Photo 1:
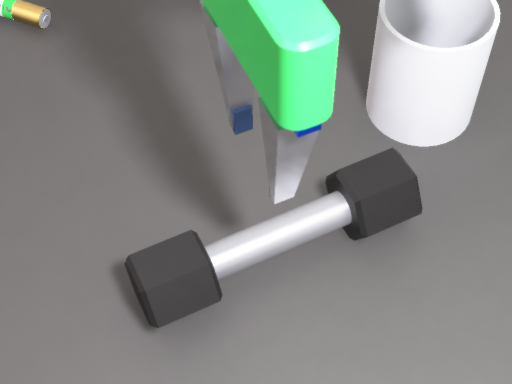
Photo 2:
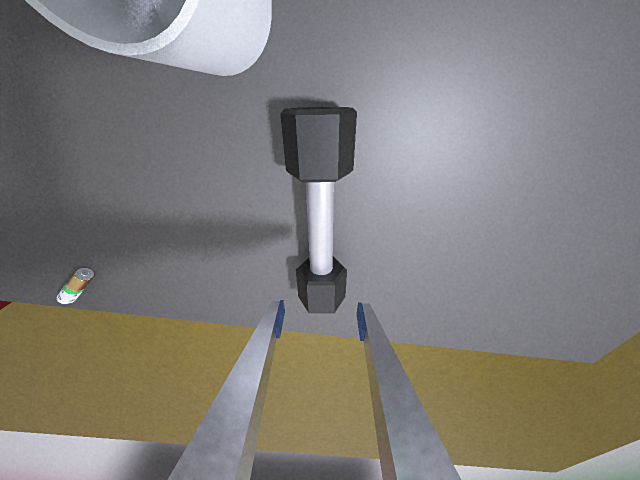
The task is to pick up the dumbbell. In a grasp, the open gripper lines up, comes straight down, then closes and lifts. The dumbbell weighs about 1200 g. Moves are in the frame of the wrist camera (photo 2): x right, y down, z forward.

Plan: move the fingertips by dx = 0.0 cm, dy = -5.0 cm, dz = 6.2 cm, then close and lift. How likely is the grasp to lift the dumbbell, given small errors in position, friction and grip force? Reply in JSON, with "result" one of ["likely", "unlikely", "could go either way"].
{"result": "unlikely"}

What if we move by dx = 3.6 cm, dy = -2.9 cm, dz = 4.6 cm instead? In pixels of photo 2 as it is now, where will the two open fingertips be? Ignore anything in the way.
[335, 256] and [390, 257]

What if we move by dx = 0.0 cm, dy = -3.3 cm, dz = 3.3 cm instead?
[291, 252] and [350, 254]

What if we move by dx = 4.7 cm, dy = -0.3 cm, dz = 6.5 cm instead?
[345, 282] and [395, 283]

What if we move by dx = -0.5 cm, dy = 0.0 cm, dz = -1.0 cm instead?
[274, 310] and [351, 312]

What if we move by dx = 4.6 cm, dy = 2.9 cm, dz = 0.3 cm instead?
[354, 348] and [426, 350]

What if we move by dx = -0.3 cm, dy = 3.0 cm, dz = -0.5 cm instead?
[278, 356] and [353, 359]

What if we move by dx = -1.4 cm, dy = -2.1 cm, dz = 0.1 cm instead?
[263, 273] and [335, 275]

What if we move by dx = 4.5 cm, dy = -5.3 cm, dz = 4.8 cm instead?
[344, 227] and [399, 229]
